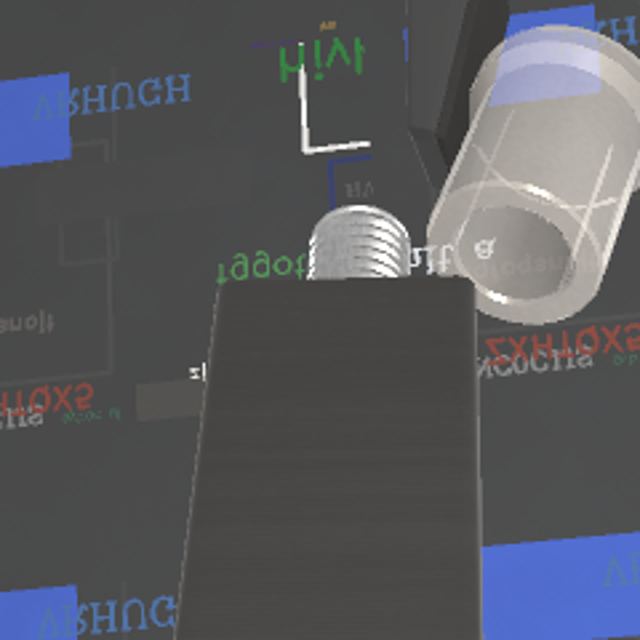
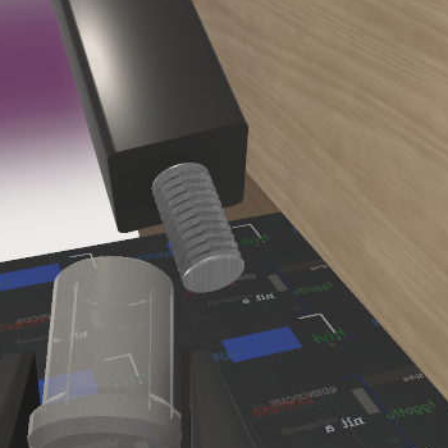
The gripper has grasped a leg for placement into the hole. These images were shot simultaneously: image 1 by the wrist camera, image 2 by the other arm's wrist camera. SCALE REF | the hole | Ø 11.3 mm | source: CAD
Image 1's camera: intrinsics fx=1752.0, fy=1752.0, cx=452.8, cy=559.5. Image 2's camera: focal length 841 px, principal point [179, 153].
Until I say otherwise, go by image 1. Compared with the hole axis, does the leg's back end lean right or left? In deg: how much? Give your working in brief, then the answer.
Tip at [360, 242]
30 mm back along its center line: [349, 468]
If it were straight, that would be at [256, 463]
The difference has a component of 88.5 px right
At about 11.66 px/mm, that's 88.5 / 11.66 = 7.6 mm
Its back end leans asin(7.6 / 30) = 15° that way, so its tip points left
Answer: right, 15°

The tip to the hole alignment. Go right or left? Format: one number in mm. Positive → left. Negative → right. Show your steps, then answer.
Tip at [360, 242], hole at [513, 257]
Gap along the axis ≈ 1.4 mm
Pushed straight in, it lands at [364, 233]
Its miss has a component of 145.5 px left
Scale that way ≈ 10.39 px/mm
Offset = 145.5 / 10.39 = 14.0 mm
Answer: -14.0

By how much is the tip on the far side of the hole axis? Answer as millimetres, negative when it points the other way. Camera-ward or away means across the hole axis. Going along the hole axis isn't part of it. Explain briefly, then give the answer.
Image 1: tip at [360, 242], hole at [513, 257]
Image 2: tip at [214, 275], hole at [113, 285]
Let g be the gap along the axis, d the offset away from image 1's camera, and s the offset to the right in image 1
s ≈ -14.0 mm
In image 1 it looks 4.0 mm out along the axis: 0.68 g + 0.74 d + 0.04 s = 4.0
In image 2 it looks 2.0 mm out along the axis: 0.87 g - 0.44 d - 0.21 s = 2.0
Solving: g = 1.4 mm, d = 4.9 mm
Answer: 4.9

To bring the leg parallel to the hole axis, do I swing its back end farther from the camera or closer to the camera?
farther
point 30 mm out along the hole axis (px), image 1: [425, 482]
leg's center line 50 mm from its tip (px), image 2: [131, 46]
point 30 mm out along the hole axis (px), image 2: [121, 129]
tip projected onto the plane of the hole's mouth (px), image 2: [214, 284]

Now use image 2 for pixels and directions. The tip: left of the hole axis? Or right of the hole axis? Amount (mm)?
right, 14.9 mm

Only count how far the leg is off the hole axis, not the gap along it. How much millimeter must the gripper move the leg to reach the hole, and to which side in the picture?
14.9 mm to the left
